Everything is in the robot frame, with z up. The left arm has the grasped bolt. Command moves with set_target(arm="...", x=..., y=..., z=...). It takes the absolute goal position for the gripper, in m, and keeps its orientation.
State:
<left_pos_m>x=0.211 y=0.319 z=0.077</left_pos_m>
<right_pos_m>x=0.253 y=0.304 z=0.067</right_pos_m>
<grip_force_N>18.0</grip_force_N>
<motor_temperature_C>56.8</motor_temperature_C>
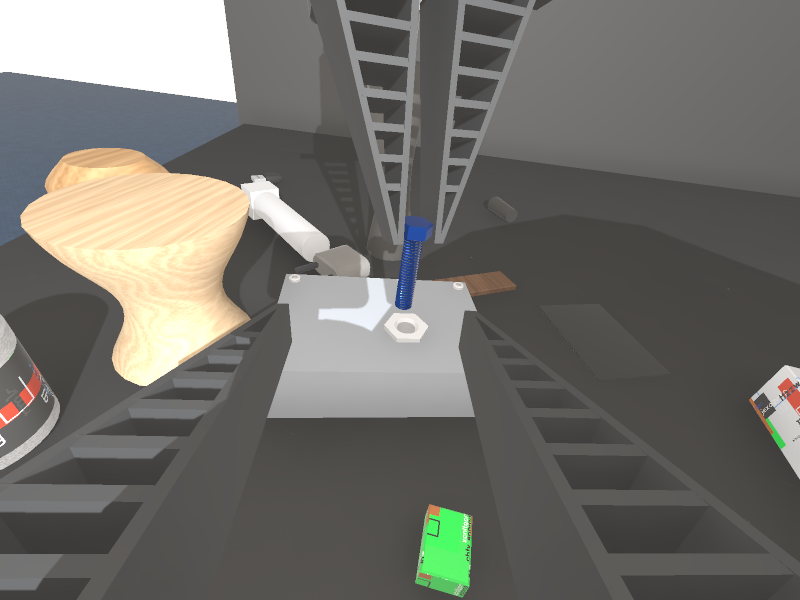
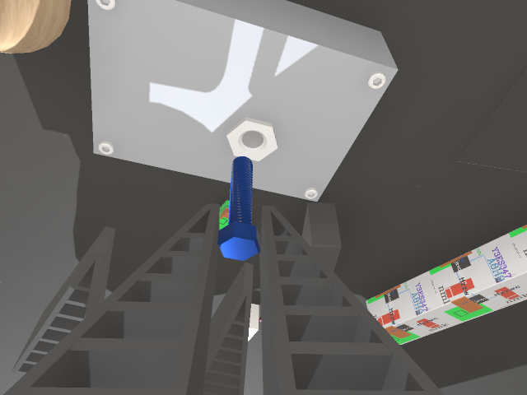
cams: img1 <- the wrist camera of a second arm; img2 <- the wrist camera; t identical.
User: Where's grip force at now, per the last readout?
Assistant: 18.0 N
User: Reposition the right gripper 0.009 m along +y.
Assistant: set_target(arm="right", x=0.253, y=0.313, z=0.067)
